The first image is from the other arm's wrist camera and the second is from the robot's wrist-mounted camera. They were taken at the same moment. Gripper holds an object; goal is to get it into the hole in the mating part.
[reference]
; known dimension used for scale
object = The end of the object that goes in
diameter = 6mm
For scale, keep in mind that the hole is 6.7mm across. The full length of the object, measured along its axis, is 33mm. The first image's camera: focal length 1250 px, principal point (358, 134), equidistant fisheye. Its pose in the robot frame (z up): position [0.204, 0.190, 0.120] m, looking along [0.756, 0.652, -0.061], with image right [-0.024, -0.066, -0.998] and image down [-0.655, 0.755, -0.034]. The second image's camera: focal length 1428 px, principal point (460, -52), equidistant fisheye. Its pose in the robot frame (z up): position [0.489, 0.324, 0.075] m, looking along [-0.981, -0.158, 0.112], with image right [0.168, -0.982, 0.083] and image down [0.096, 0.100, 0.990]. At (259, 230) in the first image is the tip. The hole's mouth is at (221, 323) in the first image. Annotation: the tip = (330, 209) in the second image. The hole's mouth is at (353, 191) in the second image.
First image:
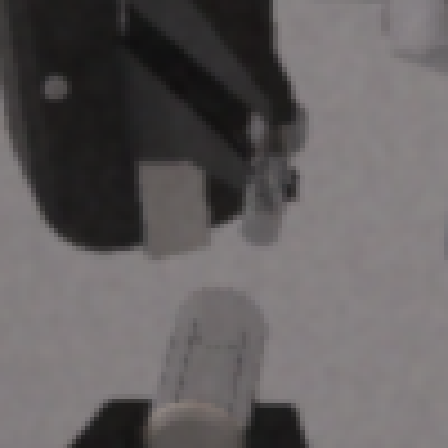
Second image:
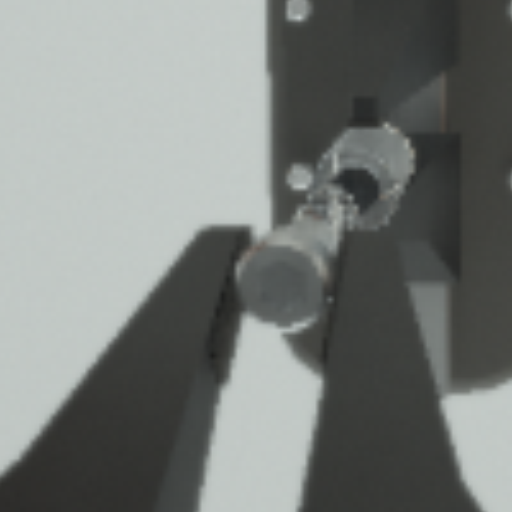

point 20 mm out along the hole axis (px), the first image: (239, 237)
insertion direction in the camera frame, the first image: [-0.04, 0.47, -0.88]
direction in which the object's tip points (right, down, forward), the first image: [-0.04, 0.47, -0.88]
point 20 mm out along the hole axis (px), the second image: (332, 226)
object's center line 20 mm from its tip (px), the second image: (303, 251)
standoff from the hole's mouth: 22 mm
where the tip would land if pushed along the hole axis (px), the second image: (354, 173)
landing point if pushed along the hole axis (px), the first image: (240, 323)

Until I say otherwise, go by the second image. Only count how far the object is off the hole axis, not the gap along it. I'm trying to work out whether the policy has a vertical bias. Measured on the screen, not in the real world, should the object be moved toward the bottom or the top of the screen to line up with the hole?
Bottom

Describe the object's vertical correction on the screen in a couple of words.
Move it down

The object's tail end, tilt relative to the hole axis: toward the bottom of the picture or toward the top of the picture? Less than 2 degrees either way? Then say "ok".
ok

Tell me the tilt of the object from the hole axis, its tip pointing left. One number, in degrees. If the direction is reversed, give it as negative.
0

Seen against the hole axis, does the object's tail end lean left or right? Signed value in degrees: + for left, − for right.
0
